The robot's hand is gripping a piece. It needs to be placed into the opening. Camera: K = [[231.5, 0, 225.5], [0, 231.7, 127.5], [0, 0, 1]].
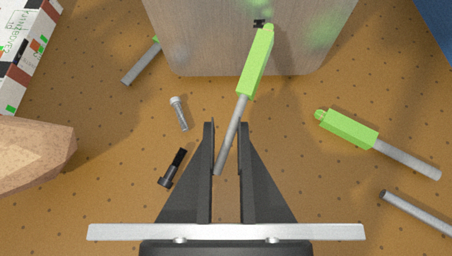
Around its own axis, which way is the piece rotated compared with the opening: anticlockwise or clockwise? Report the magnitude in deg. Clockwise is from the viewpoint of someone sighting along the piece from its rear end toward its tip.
Unclear from this view: somewhere between 17° clockwise and 16° anticlockwise. A closer look or another angle would help.

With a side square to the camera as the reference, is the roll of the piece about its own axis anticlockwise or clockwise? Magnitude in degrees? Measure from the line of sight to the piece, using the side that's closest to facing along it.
Unclear from this view: probably between 2° anticlockwise and 34° anticlockwise. I'd look again from closer, or from another side.

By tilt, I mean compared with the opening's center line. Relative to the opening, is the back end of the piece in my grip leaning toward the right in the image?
No

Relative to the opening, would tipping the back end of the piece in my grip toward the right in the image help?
Yes

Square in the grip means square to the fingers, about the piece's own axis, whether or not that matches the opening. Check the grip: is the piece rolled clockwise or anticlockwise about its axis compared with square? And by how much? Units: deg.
Can't tell exactly from this view: probably between 9° clockwise and 23° anticlockwise. A closer look or another angle would help.

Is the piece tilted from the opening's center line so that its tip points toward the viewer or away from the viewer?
Toward

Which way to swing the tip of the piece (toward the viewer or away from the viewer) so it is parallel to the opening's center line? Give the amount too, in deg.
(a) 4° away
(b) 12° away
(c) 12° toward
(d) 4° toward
b

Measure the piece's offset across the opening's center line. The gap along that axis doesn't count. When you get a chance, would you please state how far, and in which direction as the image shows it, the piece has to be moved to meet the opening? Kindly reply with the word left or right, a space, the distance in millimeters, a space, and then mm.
left 5.7 mm

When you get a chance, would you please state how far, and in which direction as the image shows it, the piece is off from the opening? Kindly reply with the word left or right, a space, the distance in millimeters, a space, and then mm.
right 5.7 mm

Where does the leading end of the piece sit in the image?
x=270, y=24

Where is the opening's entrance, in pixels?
x=259, y=23

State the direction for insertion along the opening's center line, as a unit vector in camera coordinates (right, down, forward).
[0.00, -0.94, 0.35]

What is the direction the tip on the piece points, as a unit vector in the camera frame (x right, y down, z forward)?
[0.34, -0.94, 0.07]

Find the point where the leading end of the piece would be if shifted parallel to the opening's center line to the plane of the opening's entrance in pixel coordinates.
x=270, y=21

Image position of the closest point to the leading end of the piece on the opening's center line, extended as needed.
x=259, y=26
